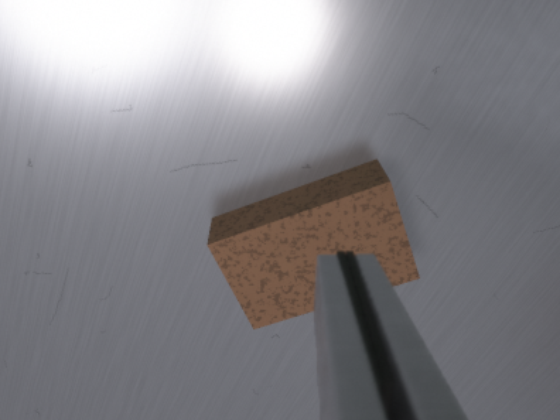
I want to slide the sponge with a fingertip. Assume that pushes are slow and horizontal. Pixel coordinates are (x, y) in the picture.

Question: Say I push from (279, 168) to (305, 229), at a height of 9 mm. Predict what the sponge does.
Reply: It slides along with almost no turn.
